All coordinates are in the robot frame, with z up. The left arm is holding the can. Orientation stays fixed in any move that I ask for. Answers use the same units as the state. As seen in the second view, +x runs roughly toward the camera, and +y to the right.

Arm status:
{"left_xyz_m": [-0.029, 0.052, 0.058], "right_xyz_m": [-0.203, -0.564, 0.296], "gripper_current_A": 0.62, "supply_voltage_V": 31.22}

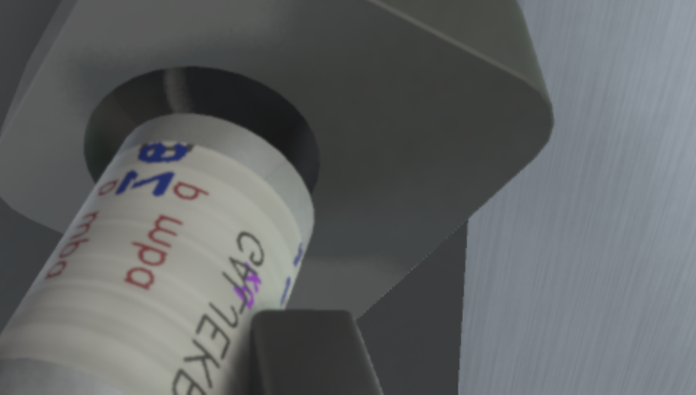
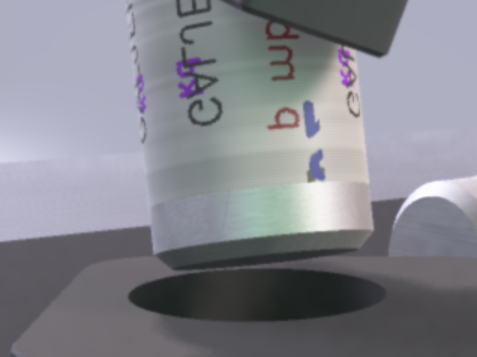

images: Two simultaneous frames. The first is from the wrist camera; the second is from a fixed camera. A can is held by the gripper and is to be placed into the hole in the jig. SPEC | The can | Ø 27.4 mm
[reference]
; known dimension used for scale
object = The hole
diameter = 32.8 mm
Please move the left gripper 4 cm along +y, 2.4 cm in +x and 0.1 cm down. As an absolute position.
[-0.005, 0.092, 0.057]
